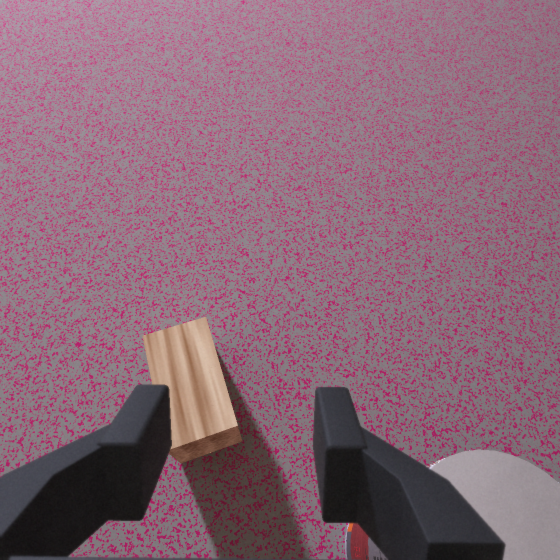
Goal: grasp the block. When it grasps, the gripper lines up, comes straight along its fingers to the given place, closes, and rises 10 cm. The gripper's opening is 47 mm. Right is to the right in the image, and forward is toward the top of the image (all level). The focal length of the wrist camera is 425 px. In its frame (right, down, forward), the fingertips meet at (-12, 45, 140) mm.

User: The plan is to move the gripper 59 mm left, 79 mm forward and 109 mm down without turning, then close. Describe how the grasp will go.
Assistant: A finger hits the block on the way in.

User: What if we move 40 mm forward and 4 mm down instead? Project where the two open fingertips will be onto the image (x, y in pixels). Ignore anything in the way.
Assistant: (186, 313) and (308, 315)

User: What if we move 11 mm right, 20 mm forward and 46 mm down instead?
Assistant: (221, 396) and (326, 397)
